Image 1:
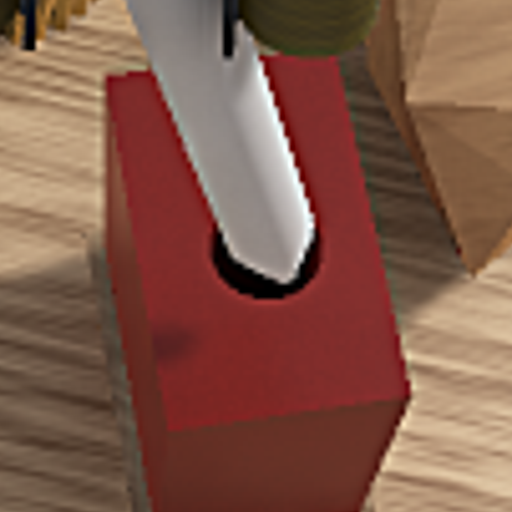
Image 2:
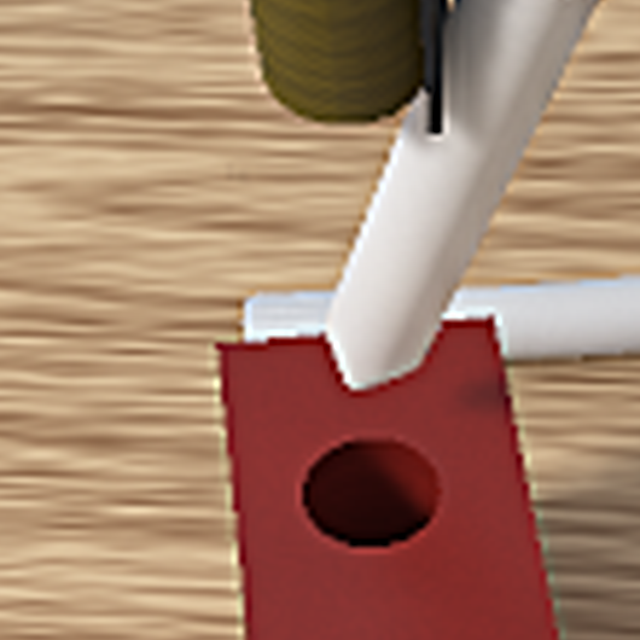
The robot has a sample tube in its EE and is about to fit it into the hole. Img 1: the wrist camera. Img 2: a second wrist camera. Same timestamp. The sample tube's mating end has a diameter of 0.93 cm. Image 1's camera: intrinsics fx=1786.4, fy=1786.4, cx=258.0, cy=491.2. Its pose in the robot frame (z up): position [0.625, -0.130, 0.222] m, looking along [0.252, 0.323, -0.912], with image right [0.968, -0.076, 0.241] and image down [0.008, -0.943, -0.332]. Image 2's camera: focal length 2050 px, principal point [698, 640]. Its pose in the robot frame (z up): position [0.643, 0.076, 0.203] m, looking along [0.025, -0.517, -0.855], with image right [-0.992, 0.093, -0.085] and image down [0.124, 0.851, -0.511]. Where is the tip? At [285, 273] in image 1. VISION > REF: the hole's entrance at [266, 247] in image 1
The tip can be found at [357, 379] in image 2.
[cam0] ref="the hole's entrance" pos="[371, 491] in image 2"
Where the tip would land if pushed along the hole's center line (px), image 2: [362, 433]
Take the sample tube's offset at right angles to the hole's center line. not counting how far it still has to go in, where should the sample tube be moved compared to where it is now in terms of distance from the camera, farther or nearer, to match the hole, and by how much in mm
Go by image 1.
farther, 7 mm
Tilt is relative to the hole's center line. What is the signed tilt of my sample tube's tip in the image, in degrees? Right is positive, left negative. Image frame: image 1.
18°
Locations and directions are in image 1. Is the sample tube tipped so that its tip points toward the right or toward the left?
Its tip points toward the right.
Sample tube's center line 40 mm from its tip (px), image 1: [194, 32]
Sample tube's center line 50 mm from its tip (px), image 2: [511, 29]
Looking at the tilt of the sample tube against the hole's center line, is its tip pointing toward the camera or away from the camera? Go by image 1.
Toward
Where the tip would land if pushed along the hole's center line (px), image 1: [278, 304]
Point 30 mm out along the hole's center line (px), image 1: [292, 111]
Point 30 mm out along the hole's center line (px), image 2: [351, 271]
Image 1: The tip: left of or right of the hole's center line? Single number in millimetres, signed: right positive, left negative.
3
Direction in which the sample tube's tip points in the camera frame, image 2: [-0.36, 0.40, 0.84]
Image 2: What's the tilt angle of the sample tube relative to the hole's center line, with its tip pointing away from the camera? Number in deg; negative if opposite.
10
